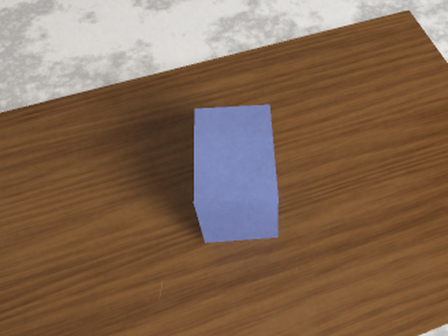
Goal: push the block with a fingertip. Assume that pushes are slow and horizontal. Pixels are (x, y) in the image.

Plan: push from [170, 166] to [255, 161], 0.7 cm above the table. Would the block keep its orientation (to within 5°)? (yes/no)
no

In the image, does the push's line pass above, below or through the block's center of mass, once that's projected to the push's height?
Above it

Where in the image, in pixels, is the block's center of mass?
[237, 174]

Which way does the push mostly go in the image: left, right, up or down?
right
